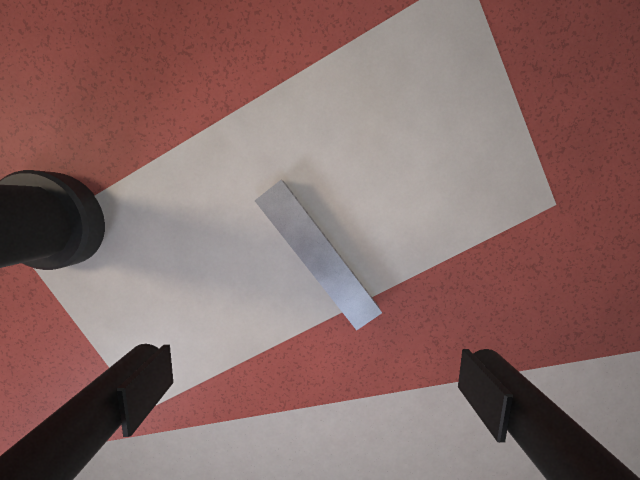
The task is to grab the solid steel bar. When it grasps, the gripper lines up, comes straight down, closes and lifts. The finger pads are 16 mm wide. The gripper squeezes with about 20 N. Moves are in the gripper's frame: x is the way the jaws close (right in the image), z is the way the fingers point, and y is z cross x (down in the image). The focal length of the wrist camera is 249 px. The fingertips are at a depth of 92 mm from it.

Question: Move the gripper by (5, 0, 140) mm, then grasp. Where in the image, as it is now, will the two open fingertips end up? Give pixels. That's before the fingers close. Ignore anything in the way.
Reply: (267, 264) and (382, 265)

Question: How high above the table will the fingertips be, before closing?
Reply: 17 mm

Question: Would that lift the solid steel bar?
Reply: No
